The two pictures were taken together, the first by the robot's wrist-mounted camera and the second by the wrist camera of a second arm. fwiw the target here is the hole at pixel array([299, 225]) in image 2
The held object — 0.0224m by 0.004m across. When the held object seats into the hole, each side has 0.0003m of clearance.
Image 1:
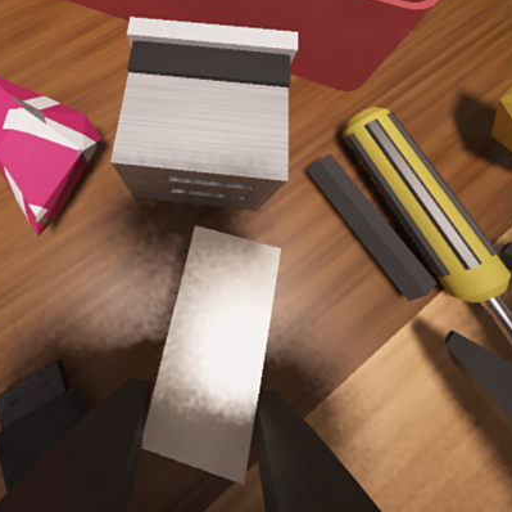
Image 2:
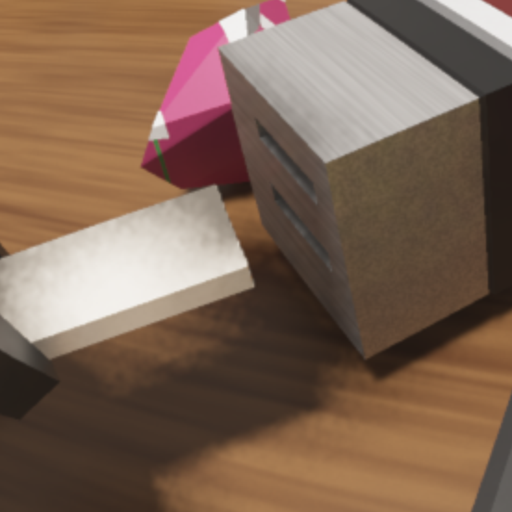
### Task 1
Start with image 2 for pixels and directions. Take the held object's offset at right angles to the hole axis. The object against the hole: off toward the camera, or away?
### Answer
toward the camera
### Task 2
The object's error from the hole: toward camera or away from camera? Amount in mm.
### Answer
Toward camera, 13.4 mm.
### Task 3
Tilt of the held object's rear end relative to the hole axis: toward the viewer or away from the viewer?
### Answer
Away
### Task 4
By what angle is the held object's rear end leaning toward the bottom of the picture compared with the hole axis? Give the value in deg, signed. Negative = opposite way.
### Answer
-6
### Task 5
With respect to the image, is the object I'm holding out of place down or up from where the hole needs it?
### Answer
up
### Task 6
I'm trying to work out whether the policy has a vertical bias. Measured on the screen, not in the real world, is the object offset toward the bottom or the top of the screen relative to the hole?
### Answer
Top
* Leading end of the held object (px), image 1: (236, 237)
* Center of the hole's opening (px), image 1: (208, 194)
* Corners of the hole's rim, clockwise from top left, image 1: (170, 188), (246, 196), (244, 200), (171, 191)
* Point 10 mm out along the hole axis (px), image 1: (205, 227)
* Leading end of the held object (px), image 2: (234, 232)
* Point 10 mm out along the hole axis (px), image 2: (247, 249)
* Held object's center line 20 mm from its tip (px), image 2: (110, 275)
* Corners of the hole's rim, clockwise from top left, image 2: (270, 182), (327, 252), (332, 272), (275, 201)
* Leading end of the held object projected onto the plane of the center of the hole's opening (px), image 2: (309, 198)
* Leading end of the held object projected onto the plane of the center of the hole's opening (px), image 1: (239, 188)
